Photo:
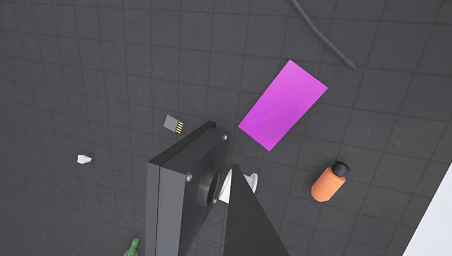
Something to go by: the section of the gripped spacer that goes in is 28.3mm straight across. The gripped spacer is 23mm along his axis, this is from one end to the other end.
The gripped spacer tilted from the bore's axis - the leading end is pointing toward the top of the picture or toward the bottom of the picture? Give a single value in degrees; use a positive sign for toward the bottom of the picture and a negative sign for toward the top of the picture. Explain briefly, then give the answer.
Leading end at (225, 183)
10 mm back along its center line: (235, 188)
If it were straight, that would be at (235, 187)
The difference has a component of 1.2 px toward the bottom of the picture
At about 1.16 px/mm, that's 1.2 / 1.16 = 1.0 mm
Its rear end leans asin(1.0 / 10) = 6° that way, so its leading end points toward the top of the picture
=> -6
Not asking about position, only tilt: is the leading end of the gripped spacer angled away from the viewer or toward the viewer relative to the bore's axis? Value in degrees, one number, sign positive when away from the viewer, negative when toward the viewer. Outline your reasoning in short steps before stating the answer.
If it were straight, the gripped spacer would be seen about 81° from end-on
It's seen about 96° from end-on
Its rear end leans 96 - 81 = 15° away from the viewer, so its leading end points toward the viewer
=> -15
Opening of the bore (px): (213, 187)
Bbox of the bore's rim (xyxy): [207, 172, 219, 203]
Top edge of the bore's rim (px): (218, 172)
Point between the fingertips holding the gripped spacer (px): (233, 181)
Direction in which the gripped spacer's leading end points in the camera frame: [-0.91, -0.41, 0.00]
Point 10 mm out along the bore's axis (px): (223, 191)
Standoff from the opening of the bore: 11.8 mm
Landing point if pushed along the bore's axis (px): (212, 179)
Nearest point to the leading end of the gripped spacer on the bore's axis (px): (225, 191)
